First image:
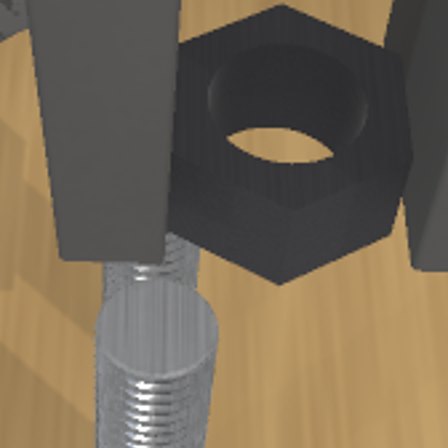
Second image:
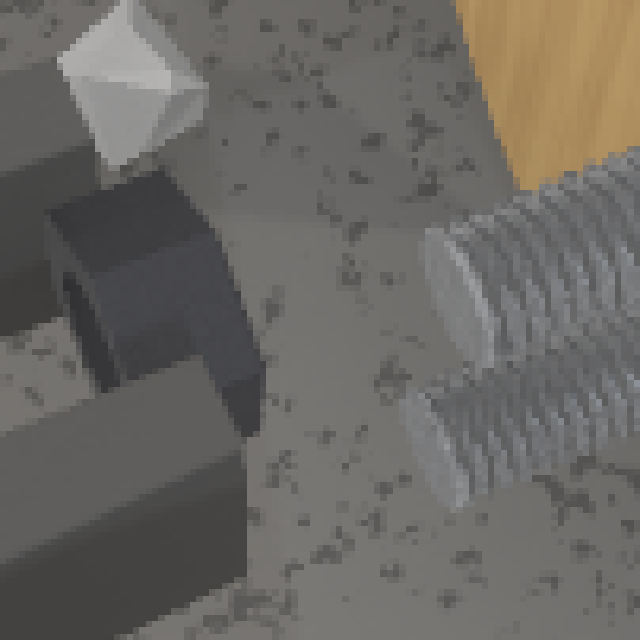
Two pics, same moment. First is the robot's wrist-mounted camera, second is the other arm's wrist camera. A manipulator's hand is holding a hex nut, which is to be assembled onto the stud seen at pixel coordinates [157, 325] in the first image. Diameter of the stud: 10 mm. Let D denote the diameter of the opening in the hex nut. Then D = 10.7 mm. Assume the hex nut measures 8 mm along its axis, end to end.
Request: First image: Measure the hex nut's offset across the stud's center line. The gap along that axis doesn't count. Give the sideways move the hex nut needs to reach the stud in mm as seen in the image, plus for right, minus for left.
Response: -7.5 mm

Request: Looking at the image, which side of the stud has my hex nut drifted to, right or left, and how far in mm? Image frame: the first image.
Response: Right, 7.5 mm

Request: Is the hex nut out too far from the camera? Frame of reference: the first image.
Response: Yes

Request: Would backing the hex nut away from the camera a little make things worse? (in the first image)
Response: Yes

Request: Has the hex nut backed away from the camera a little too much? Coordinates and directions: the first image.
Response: Yes

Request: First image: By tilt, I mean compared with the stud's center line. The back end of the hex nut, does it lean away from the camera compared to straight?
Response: No

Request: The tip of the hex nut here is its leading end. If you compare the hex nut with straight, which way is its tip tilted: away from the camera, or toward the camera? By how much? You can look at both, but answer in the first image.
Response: Away from the camera, 2 degrees

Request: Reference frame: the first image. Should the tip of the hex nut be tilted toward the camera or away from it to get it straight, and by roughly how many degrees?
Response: Toward the camera, 2°
